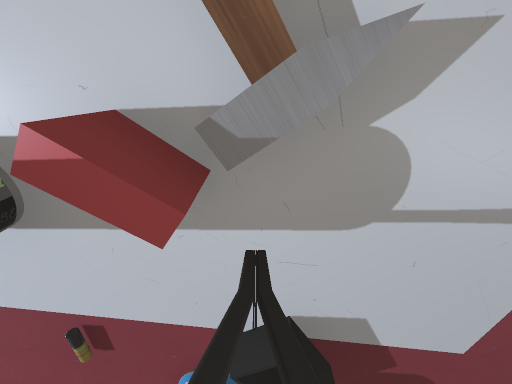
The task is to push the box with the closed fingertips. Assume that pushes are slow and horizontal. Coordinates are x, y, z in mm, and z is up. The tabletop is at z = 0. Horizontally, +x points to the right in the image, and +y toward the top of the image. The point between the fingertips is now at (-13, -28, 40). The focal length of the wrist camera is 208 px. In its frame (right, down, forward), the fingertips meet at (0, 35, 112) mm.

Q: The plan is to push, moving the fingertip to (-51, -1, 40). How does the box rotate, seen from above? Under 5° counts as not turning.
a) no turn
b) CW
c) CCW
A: a

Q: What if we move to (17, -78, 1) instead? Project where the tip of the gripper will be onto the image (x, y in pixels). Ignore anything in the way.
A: (292, 269)
